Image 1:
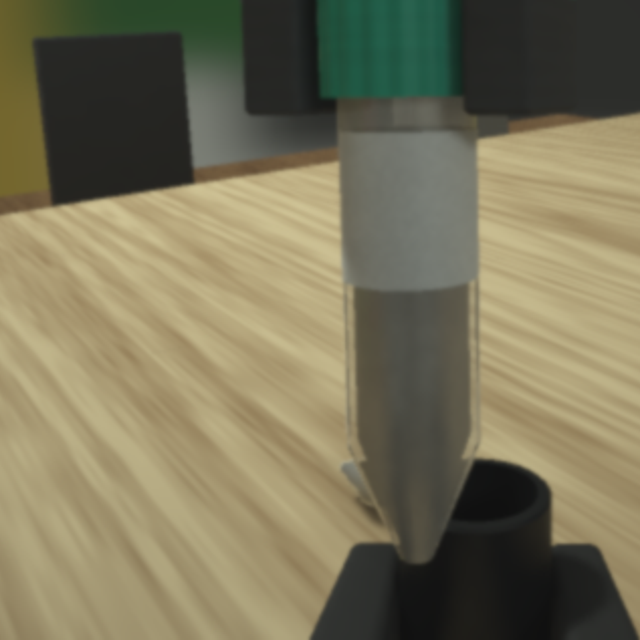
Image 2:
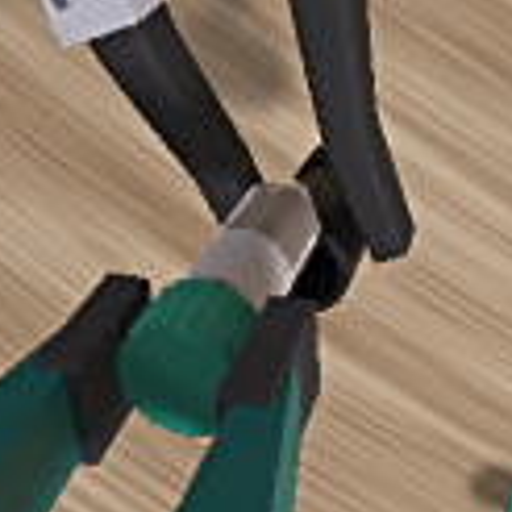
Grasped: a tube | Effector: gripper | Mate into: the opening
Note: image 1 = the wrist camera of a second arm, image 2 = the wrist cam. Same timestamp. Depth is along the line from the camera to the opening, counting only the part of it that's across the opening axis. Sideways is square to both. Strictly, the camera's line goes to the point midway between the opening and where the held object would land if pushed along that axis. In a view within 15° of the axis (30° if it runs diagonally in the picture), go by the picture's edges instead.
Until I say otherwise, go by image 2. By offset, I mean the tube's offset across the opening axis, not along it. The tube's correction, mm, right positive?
8 mm

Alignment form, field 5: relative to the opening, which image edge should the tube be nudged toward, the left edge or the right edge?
Right edge

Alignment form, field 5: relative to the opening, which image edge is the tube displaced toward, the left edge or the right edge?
Left edge

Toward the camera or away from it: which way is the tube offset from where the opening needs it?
Toward

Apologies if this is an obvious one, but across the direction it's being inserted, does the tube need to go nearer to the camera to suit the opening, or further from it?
further
